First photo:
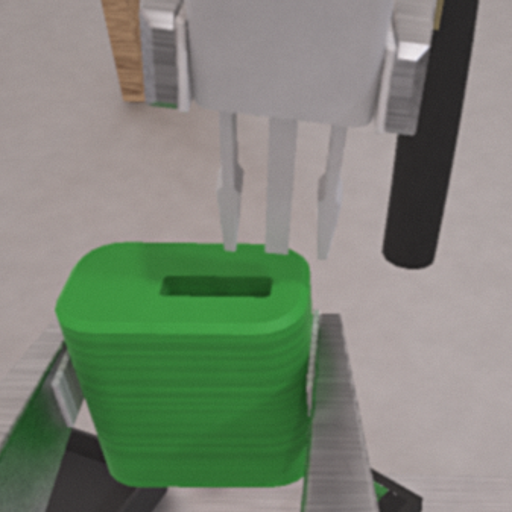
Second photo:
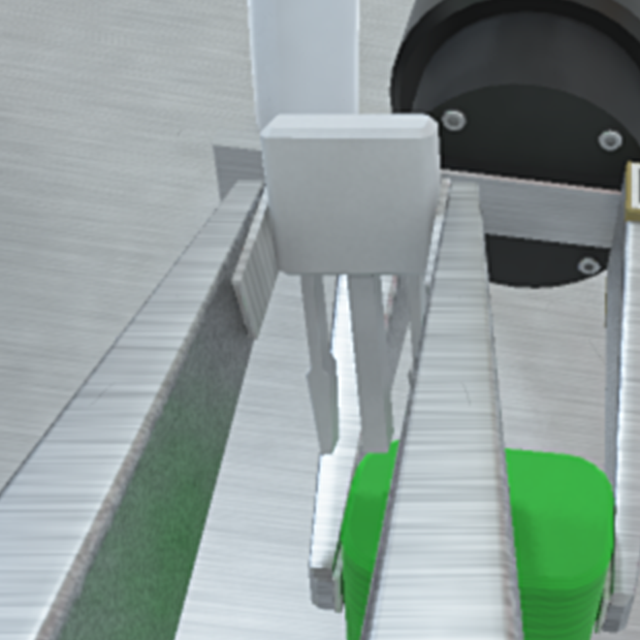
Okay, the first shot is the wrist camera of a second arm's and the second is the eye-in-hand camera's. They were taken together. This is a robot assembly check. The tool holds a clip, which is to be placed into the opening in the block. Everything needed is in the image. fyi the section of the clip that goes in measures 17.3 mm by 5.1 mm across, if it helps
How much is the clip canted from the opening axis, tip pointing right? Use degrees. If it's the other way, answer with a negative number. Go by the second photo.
5
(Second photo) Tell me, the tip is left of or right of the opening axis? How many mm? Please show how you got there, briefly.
Tip at (379, 445), opening at (449, 494)
Gap along the axis ≈ 9.2 mm
Pushed straight in, it lands at (379, 483)
Its miss has a component of 70.3 px left
Scale that way ≈ 6.83 px/mm
Offset = 70.3 / 6.83 = 10.3 mm
Final answer: left, 10.3 mm
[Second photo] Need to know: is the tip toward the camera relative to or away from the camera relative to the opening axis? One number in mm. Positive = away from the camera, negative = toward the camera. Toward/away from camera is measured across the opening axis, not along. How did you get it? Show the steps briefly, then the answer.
The second photo: tip at (379, 445), opening at (449, 494)
The first photo: tip at (277, 242), opening at (216, 286)
Let g be the gap along the axis, d the offset away from the second photo's camera, and s the offset to the right in the second photo
s ≈ -10.3 mm
In the second photo it looks 6.6 mm out along the axis: 0.58 g + 0.81 d + 0.04 s = 6.6
In the first photo it looks 5.5 mm out along the axis: 0.81 g - 0.59 d + 0.06 s = 5.5
Solving: g = 9.1 mm, d = 2.1 mm
Final answer: 2.1
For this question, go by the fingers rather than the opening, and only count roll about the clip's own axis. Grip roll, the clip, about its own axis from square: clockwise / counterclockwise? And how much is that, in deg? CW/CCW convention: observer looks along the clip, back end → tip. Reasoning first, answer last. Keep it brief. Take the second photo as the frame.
Across its tip, its midline runs from (324, 445) to (433, 444)
Square in the fingers, that would run from (324, 445) to (433, 444)
So it's rolled about 0°
Final answer: 0 deg
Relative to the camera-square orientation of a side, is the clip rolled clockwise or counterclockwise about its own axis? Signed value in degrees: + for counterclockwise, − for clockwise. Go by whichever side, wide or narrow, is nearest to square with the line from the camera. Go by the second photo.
-13
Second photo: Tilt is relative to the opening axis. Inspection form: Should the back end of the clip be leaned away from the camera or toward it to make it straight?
The back end should be leaned 19° toward the camera.
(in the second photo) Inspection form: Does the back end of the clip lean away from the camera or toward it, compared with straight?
The back end leans 19° away from the camera.
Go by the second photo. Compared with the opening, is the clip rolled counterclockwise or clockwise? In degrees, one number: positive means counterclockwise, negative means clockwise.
1
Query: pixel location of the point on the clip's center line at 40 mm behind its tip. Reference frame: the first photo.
(289, 15)
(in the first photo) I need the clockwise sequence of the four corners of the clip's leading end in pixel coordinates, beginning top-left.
(227, 223), (328, 233), (327, 260), (224, 250)
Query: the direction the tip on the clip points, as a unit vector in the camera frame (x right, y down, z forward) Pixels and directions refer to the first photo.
[-0.16, 0.48, 0.86]
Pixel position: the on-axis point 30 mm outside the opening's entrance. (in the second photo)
(458, 358)
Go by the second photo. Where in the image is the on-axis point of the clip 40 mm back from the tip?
(355, 181)
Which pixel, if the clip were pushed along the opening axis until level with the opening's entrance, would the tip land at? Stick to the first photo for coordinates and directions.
(281, 289)
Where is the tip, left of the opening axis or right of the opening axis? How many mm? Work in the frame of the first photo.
right, 10.2 mm
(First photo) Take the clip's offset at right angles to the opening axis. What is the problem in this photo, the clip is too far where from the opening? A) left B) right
B
